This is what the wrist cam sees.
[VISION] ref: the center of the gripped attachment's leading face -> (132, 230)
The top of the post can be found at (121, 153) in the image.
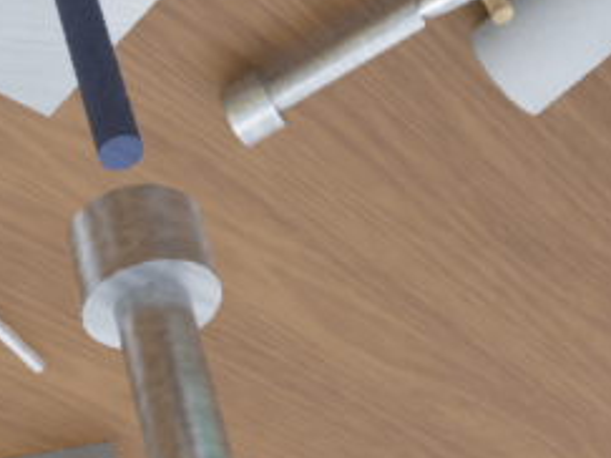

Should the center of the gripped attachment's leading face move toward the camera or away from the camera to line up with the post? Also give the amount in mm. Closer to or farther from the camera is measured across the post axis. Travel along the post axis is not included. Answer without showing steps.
8 mm away
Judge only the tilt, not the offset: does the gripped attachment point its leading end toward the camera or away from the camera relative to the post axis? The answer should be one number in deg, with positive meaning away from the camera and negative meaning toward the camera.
-1
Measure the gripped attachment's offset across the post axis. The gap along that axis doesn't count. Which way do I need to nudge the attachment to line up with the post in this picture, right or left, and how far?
Right, 1 mm
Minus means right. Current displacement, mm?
1 mm
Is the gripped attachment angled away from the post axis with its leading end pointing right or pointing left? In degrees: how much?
1° right
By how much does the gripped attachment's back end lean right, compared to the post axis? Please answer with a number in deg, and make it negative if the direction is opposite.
-1
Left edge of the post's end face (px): (98, 160)
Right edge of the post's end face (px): (143, 146)
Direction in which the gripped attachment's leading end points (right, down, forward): [-0.18, -0.85, 0.50]
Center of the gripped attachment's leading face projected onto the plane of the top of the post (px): (98, 108)
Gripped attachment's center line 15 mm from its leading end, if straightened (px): (166, 348)
